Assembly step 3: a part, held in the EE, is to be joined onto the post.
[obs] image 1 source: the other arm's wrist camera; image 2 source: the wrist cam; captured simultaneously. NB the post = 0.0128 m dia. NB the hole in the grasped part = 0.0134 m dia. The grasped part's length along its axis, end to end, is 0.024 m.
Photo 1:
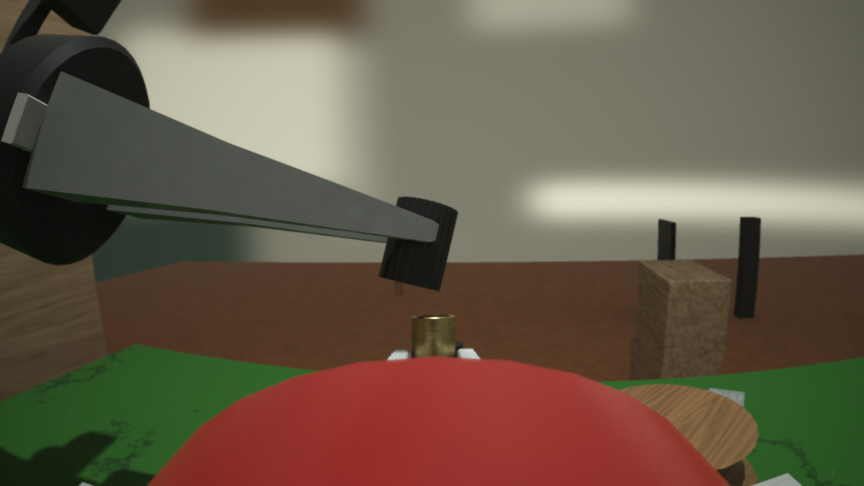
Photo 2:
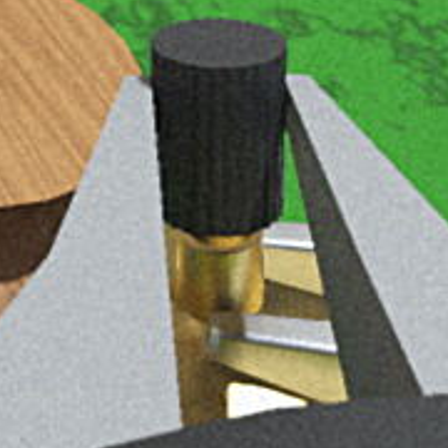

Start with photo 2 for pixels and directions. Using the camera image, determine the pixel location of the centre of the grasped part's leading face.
(216, 204)
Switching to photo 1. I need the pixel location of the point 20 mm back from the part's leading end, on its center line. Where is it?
(424, 218)
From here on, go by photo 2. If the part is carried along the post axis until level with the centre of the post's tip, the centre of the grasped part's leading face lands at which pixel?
(216, 256)
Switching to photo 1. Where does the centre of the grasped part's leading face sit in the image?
(408, 284)
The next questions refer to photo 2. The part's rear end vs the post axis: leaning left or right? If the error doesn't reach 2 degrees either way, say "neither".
neither
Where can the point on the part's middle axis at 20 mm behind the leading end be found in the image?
(218, 68)
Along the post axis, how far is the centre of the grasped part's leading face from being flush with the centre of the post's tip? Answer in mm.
9.5 mm
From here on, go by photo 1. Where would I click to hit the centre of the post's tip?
(433, 316)
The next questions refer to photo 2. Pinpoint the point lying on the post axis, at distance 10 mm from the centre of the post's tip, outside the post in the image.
(220, 167)
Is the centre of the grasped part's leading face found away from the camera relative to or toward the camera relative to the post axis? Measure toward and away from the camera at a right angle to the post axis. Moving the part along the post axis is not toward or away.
Toward
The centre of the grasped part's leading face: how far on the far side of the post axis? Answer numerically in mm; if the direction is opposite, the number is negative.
-7.0
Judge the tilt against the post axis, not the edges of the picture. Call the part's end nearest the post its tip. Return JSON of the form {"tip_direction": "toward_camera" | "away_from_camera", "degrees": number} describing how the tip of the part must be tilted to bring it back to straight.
{"tip_direction": "away_from_camera", "degrees": 14}
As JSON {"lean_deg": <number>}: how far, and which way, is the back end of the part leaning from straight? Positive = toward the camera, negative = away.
{"lean_deg": -14}
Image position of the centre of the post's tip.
(220, 221)
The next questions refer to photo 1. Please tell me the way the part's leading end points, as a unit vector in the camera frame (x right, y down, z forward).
[-0.23, 0.97, -0.09]
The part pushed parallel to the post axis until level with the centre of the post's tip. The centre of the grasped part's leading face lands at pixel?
(409, 316)
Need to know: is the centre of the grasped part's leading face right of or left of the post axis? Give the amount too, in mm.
Left, 7.0 mm
